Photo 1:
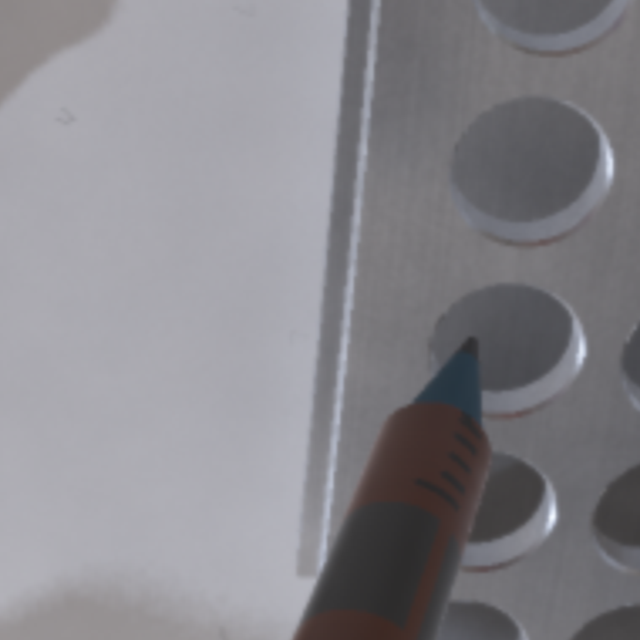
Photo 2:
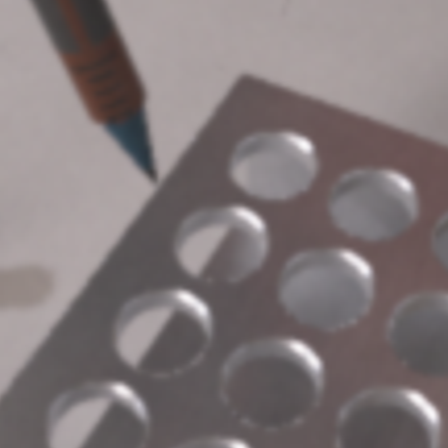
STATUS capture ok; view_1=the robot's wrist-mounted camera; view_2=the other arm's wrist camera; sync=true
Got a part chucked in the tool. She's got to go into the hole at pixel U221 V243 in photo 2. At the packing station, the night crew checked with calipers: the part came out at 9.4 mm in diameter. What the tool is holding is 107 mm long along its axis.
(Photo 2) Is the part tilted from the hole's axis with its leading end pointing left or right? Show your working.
Leading end at (155, 182)
30 mm back along its center line: (86, 38)
If it were straight, that would be at (139, 43)
The difference has a component of 53.1 px left
At about 7.27 px/mm, that's 53.1 / 7.27 = 7.3 mm
Its back end leans asin(7.3 / 30) = 14° that way, so its leading end points right
So: right

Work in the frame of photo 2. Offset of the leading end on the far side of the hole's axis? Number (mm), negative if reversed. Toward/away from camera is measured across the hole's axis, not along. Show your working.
Photo 2: leading end at (155, 182), hole at (221, 243)
Photo 1: leading end at (472, 340), hole at (531, 172)
Let g be the gap along the axis, d the offset away from photo 2's camera, and s the offset to the right in photo 2
s ≈ -10.0 mm
In photo 2 it looks 10.0 mm out along the axis: 0.58 g + 0.81 d + 0.04 s = 10.0
In photo 1 it looks 12.7 mm out along the axis: 0.42 g - 0.89 d - 0.16 s = 12.7
Solving: g = 21.3 mm, d = -2.4 mm
So: -2.4

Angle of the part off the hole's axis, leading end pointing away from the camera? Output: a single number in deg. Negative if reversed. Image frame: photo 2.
-6
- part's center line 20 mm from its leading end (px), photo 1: (428, 467)
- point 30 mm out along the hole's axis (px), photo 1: (576, 317)
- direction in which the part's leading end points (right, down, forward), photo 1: [0.30, -0.32, 0.90]
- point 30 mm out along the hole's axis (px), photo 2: (215, 129)
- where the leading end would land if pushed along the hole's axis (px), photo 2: (164, 259)
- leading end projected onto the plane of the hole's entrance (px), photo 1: (452, 237)
